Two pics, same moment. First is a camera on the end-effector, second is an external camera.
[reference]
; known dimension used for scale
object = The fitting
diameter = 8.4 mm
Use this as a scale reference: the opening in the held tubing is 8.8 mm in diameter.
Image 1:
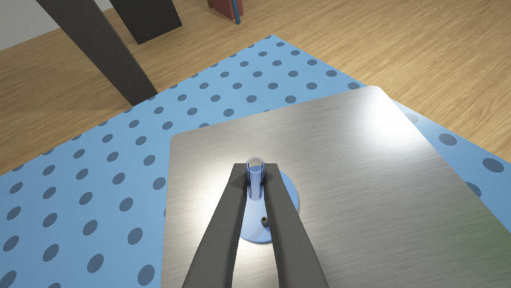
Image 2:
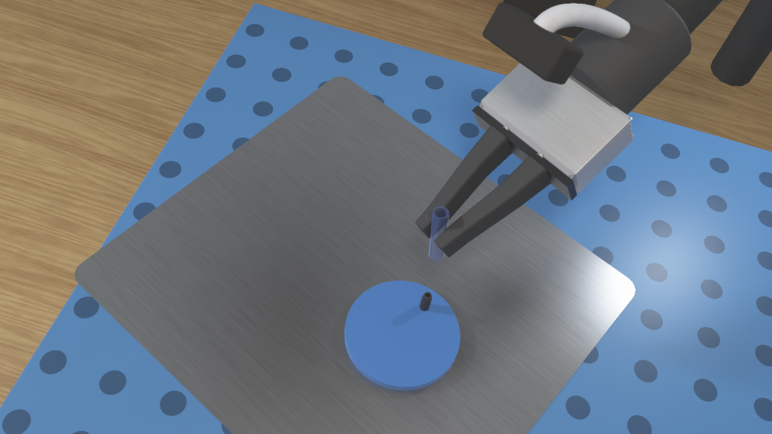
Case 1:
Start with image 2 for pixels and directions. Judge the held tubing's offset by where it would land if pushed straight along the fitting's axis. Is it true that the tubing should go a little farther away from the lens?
Yes
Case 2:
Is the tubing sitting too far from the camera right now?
No
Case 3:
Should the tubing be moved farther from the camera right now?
Yes
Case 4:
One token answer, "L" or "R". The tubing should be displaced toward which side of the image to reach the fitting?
R
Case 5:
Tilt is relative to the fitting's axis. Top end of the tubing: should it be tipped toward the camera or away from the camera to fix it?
toward
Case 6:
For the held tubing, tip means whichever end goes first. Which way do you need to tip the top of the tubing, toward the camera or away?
toward
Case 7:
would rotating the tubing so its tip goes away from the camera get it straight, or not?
yes
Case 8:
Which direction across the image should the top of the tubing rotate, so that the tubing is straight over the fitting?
Right
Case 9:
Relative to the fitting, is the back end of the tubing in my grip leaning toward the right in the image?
No
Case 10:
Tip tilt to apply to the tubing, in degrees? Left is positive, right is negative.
+6°
